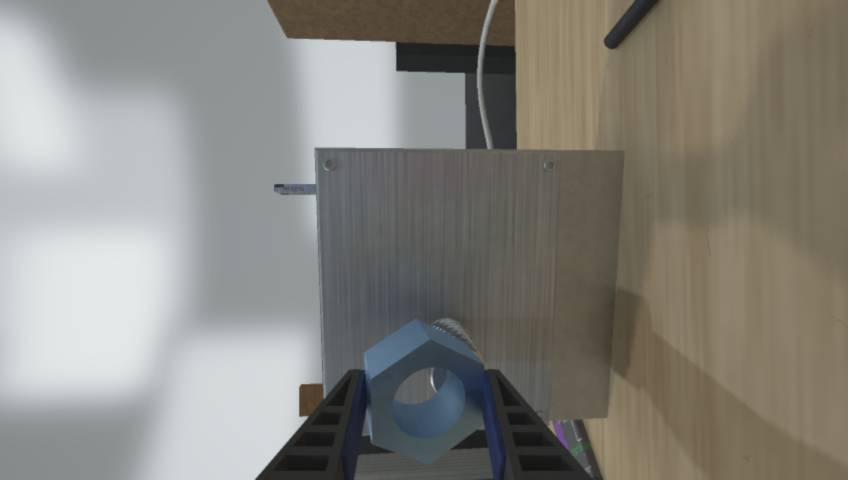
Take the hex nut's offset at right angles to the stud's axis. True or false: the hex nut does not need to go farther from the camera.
False
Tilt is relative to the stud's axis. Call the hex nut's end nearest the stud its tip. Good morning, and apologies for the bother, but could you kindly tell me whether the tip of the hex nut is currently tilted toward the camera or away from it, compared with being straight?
Toward
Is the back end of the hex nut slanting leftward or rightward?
It slants rightward.
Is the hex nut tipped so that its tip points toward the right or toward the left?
Its tip points toward the left.
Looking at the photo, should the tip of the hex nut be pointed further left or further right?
It should be pointed further right.
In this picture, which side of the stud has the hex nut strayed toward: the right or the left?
It has strayed toward the left.
